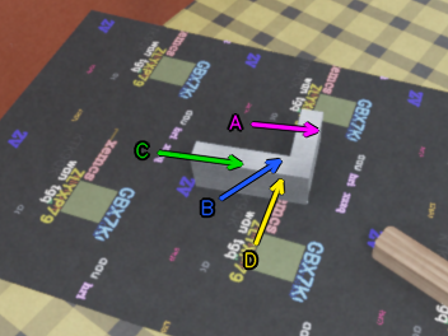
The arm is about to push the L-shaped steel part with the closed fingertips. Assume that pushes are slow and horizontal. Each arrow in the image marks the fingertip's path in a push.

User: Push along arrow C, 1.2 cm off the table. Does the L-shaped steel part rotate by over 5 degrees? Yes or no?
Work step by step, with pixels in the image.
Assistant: The push goes from [159, 152] to [240, 163].
In the image, it goes mostly right.
The center of mass is at [271, 164].
The push's line passes through the center of mass.
Pushing right, through the center of mass, slides it with almost no turn.
Answer: No
